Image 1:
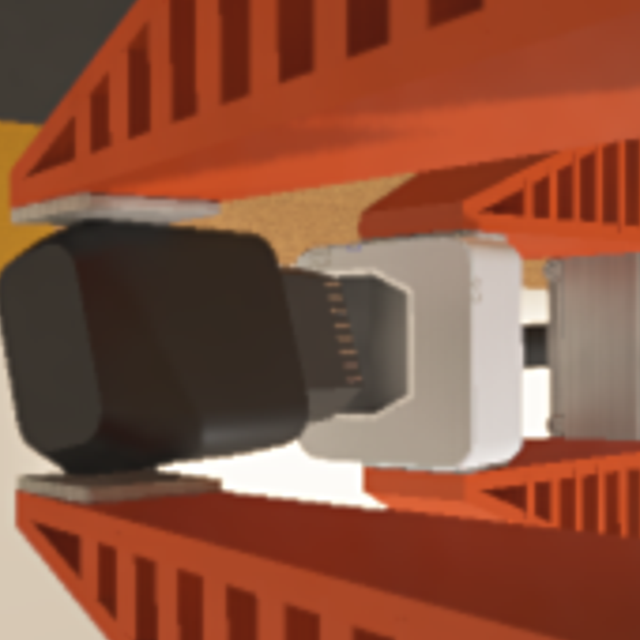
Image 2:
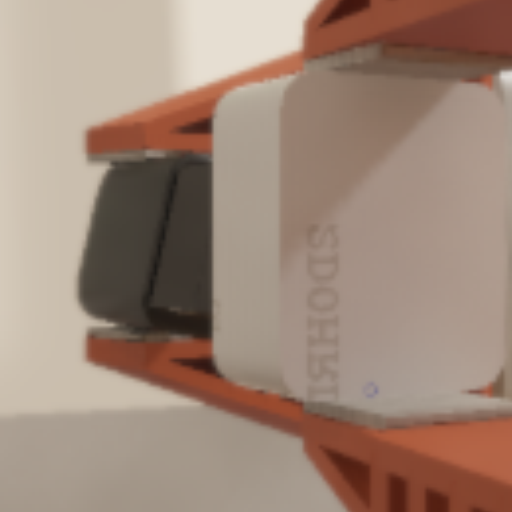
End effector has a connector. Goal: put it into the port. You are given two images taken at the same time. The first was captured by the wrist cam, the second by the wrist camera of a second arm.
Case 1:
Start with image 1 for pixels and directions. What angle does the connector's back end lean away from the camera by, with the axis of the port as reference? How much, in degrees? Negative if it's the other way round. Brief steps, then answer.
If it were straight, the connector would be seen about 32° from end-on
It's seen about 32° from end-on
Its back end leans 32 - 32 = 0°
Answer: 0

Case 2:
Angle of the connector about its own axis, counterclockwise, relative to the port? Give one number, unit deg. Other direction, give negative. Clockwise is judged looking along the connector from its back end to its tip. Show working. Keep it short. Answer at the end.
Across its tip, its midline runs from [290, 269] to [323, 421]
Matched to the port, that would run from [305, 266] to [307, 422]
So it's rolled about 13° counterclockwise
Answer: 13

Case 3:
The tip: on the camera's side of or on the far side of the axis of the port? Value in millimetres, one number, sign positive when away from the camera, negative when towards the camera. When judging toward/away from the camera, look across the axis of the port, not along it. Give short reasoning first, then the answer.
Tip at [306, 344], port at [364, 344]
Gap along the axis ≈ 26.2 mm
Pushed straight in, it lands at [401, 343]
Its miss has a component of 37.7 px towards the camera
Scale that way ≈ 6.0 px/mm
Offset = 37.7 / 6.0 = 6.3 mm
Answer: -6.3
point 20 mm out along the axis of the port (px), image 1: [292, 345]
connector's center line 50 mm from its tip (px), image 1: [52, 349]
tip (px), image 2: [251, 247]
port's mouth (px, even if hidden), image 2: [306, 248]
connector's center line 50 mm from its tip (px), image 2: [121, 245]
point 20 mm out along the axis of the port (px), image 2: [232, 247]
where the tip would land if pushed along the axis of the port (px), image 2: [350, 249]
